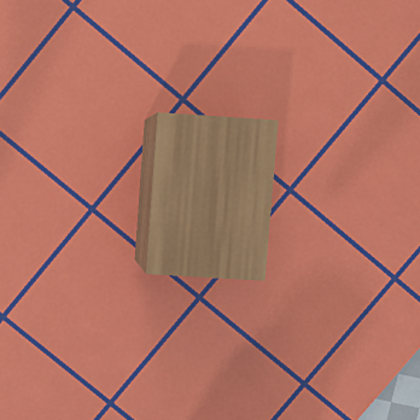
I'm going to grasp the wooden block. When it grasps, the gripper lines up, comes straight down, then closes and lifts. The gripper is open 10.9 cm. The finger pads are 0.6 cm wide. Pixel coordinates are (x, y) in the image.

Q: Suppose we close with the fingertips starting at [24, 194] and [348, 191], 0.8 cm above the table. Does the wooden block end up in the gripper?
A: Yes.
